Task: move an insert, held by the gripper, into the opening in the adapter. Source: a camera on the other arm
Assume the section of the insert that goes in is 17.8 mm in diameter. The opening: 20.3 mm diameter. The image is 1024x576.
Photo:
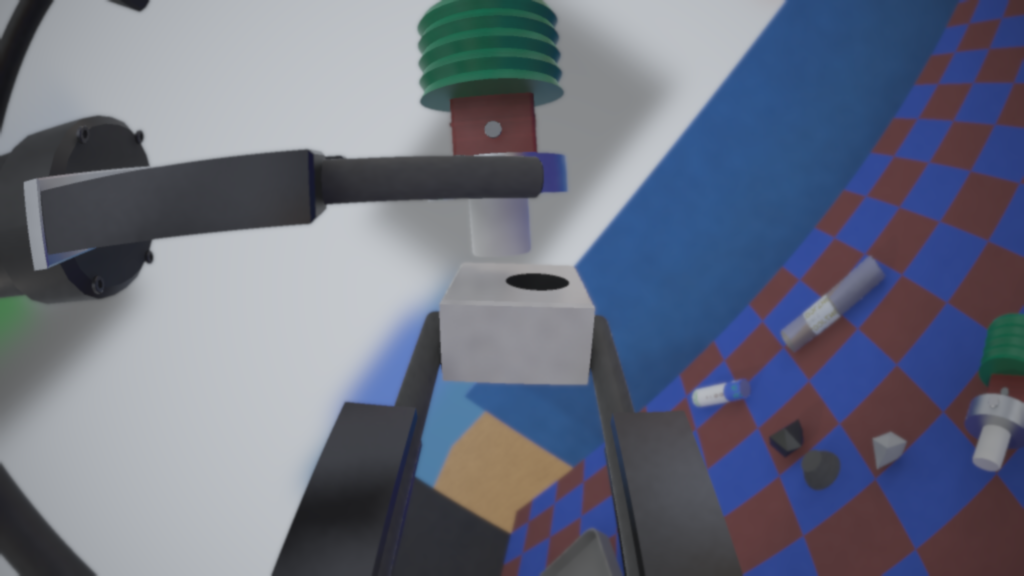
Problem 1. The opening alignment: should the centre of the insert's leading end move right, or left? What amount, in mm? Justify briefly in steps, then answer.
Tip at [502, 252], opening at [537, 281]
Gap along the axis ≈ 9.4 mm
Pushed straight in, it lands at [501, 282]
Its miss has a component of 35.9 px left
Scale that way ≈ 3.2 px/mm
Offset = 35.9 / 3.2 = 11.2 mm
Final answer: 11.2 mm right
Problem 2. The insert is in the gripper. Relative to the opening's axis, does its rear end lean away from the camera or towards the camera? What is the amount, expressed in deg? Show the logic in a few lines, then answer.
If it were straight, the insert would be seen about 78° from end-on
It's seen about 83° from end-on
Its rear end leans 83 - 78 = 5° away from the camera, so its tip points towards the camera
Final answer: 5° away
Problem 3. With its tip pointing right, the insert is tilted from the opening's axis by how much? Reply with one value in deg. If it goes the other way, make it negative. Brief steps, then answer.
Tip at [502, 252]
50 mm back along its center line: [491, 90]
If it were straight, that would be at [505, 86]
The difference has a component of 14.5 px left
At about 3.37 px/mm, that's 14.5 / 3.37 = 4.3 mm
Its rear end leans asin(4.3 / 50) = 5° that way, so its tip points right
Final answer: +5
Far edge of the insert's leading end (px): [503, 249]
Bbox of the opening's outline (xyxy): [505, 273, 569, 290]
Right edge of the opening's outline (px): [569, 282]
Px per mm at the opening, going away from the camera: 0.9
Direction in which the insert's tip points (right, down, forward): [0.06, 0.98, 0.21]
